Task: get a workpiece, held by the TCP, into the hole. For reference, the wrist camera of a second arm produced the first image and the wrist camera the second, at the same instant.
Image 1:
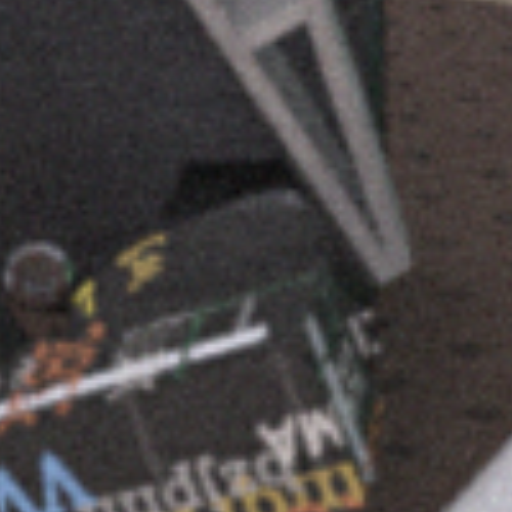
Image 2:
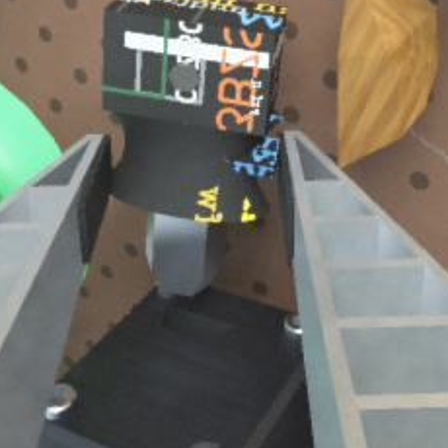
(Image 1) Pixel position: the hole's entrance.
[236, 189]
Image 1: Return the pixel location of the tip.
[257, 213]
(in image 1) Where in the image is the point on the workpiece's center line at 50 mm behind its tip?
[182, 425]
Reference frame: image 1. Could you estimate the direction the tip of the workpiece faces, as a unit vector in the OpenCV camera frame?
[0.14, -0.29, 0.95]
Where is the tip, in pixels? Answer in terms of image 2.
[179, 288]
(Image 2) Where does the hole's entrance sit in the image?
[191, 324]
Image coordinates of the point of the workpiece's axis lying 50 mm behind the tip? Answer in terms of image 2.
[195, 56]
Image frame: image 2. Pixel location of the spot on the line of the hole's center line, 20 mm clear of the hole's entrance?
[184, 239]
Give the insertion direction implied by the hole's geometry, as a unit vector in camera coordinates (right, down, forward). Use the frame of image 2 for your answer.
[0.03, 0.93, 0.38]
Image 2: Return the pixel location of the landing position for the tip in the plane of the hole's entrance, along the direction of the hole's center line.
[182, 321]
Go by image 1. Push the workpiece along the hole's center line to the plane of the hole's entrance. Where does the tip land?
[256, 187]
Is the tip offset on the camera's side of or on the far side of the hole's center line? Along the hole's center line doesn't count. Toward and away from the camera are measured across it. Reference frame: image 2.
Far side
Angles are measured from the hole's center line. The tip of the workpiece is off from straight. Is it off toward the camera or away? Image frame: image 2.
away
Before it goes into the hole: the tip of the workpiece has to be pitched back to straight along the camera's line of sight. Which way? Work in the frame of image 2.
Toward the lens
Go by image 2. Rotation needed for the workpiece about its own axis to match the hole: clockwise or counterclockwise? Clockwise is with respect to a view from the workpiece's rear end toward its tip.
Clockwise
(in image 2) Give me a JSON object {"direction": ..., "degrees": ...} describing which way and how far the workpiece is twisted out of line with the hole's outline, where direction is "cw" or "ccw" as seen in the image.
{"direction": "ccw", "degrees": 19}
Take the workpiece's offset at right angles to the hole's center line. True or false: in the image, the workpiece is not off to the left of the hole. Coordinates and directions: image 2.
False
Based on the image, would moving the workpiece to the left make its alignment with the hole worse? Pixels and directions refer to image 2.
Yes
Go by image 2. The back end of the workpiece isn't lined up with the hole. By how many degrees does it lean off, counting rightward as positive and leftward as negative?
+7°
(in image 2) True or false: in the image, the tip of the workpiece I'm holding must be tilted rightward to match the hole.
True
